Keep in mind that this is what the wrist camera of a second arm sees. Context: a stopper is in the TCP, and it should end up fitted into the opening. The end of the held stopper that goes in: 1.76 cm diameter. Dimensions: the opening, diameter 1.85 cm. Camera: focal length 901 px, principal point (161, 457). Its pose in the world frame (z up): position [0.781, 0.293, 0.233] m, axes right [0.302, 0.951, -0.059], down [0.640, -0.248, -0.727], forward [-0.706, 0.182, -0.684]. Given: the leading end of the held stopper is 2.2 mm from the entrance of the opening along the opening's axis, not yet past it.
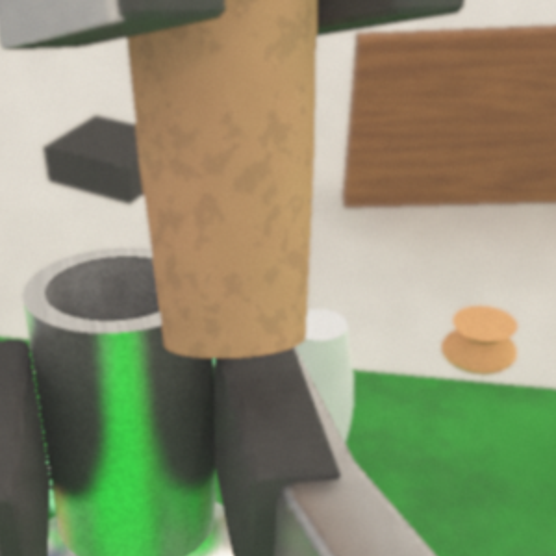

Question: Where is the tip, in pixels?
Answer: (234, 339)
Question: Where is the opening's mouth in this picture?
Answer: (117, 286)
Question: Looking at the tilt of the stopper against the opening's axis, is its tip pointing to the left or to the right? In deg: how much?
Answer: 1 deg right
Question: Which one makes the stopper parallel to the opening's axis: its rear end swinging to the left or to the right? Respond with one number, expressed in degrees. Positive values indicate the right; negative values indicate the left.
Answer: +1
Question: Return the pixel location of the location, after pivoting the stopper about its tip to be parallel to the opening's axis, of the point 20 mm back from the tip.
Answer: (235, 154)
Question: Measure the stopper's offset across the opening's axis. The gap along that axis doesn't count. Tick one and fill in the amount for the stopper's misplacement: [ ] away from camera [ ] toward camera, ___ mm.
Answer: Toward camera, 19 mm
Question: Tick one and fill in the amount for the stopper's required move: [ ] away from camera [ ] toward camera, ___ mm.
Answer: Away from camera, 19 mm
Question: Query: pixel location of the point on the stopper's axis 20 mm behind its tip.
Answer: (225, 144)
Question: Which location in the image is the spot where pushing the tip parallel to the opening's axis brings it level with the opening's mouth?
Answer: (234, 357)
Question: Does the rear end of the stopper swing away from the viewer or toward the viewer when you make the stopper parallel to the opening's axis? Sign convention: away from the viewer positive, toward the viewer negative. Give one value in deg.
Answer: -16
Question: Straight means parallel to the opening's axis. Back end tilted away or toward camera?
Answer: away
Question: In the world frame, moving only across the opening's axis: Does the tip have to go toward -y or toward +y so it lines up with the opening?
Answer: -y
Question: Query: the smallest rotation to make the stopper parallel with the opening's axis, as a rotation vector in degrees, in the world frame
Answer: [3, 16, 0]
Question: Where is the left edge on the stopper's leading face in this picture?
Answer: (164, 344)
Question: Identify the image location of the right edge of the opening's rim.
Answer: (189, 282)
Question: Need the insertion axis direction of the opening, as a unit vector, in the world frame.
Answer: [0.10, -0.04, -0.99]
